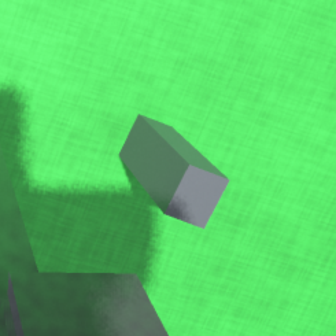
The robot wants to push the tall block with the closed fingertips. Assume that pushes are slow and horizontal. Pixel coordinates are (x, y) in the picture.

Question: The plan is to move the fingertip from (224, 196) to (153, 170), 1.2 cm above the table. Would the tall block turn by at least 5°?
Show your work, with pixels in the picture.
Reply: In the picture, it goes mostly left.
The center of mass is at (168, 166). Projected to the push's height, it's at (153, 149).
The push's line passes below the center of mass.
Pushing left, below the center of mass, turns it clockwise.
Answer: Yes
